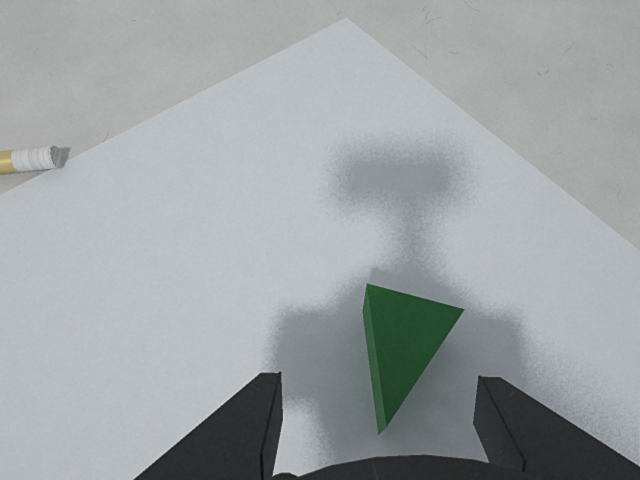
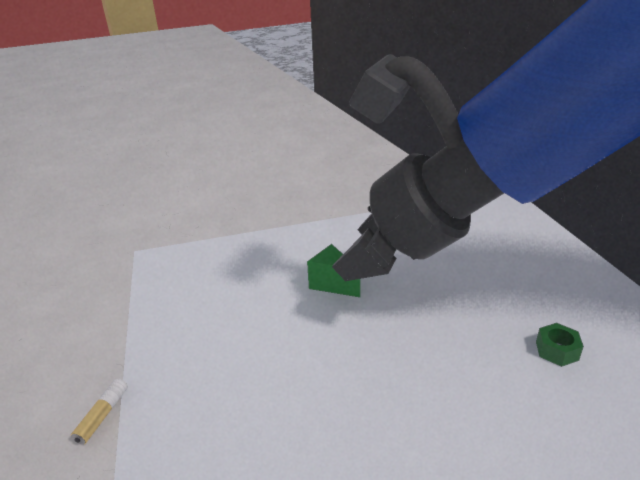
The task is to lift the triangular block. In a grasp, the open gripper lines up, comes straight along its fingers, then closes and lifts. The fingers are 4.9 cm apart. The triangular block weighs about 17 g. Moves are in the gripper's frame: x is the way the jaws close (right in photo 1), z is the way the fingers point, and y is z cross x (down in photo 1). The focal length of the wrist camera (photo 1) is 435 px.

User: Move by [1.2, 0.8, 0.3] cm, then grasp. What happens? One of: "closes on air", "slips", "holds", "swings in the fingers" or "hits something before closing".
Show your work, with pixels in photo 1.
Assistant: Open fingertips: [329, 415] and [516, 420]
Their height above the table: 3.7 cm
Way in: clear.
Between the pads: nothing. They close 0.6 cm short of it.
Answer: closes on air
